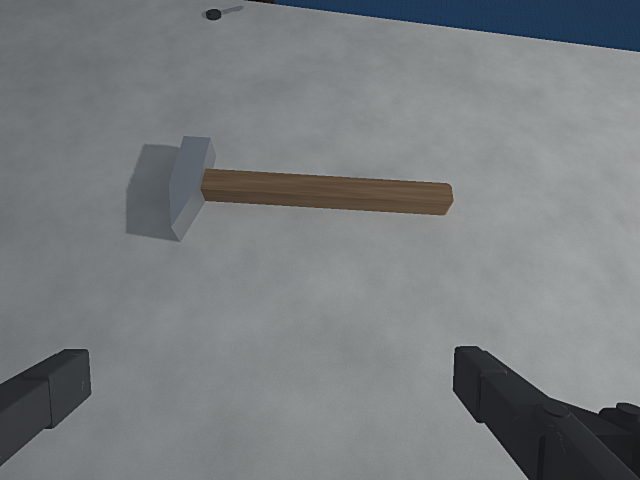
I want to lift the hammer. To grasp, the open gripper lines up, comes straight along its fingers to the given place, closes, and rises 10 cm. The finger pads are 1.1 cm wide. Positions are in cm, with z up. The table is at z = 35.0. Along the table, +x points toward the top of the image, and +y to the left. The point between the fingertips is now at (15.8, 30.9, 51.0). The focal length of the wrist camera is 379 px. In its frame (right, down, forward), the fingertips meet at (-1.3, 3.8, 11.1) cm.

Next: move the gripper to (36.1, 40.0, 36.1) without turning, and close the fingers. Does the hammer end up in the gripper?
Yes
